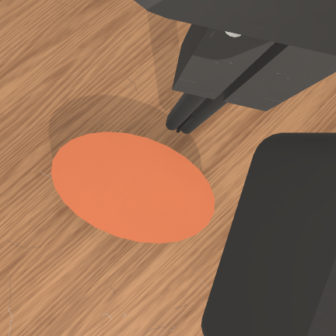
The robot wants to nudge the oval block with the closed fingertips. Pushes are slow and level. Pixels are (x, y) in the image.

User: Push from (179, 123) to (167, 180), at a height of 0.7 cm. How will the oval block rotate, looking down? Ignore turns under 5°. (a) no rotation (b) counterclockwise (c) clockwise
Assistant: c
